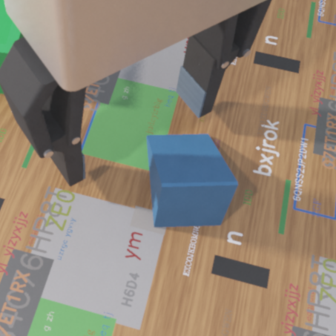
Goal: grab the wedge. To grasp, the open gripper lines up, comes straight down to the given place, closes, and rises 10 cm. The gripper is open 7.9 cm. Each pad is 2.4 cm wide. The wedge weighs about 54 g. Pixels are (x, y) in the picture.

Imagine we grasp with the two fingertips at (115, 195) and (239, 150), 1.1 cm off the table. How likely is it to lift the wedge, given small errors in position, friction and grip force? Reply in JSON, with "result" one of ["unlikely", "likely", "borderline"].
{"result": "likely"}
